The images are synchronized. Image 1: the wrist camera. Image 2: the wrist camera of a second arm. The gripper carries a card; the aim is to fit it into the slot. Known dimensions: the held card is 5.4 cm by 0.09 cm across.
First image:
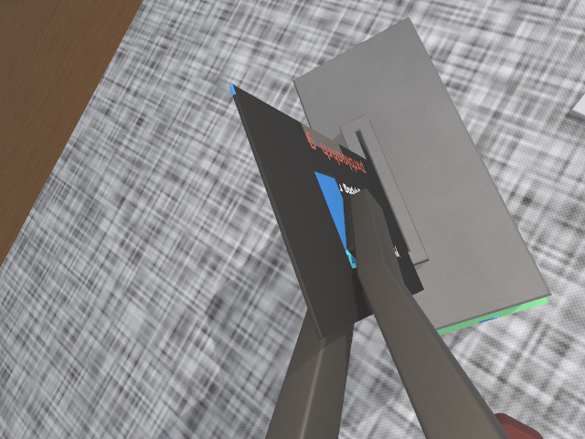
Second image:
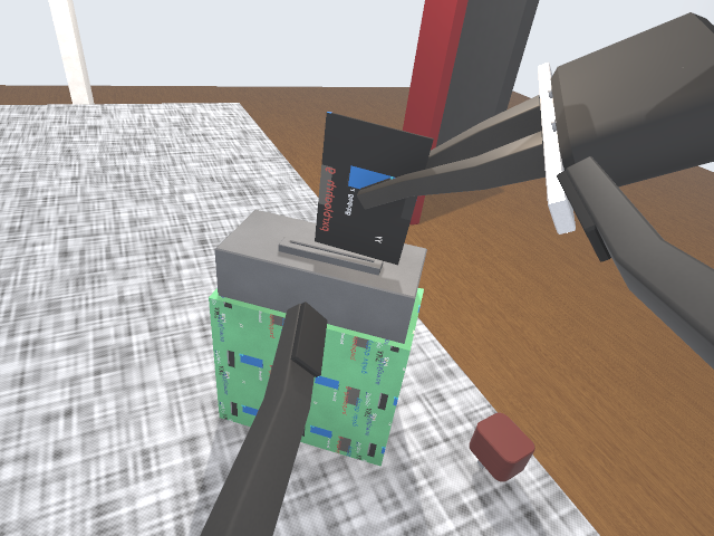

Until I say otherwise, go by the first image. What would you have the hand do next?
Swing the card's back end 8.0 deg right and 6.7 deg toward the top of the picture, pivoting on its leading end. Move the card 5.0 mm left and 15.1 mm toward the top of the picture. Then push it straight in.
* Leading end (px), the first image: (393, 222)
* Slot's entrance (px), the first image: (380, 187)
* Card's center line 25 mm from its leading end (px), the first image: (372, 218)
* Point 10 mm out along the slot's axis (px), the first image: (375, 181)
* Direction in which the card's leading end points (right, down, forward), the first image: [0.50, 0.06, 0.86]
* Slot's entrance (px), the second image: (331, 251)
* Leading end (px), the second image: (356, 253)
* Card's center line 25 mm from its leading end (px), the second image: (361, 221)
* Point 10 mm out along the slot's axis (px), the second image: (332, 237)
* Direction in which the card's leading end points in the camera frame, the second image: [-0.13, 0.70, 0.70]
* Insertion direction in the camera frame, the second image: [-0.11, 0.82, 0.56]
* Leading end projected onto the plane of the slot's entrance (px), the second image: (355, 256)
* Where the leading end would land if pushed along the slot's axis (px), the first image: (394, 223)
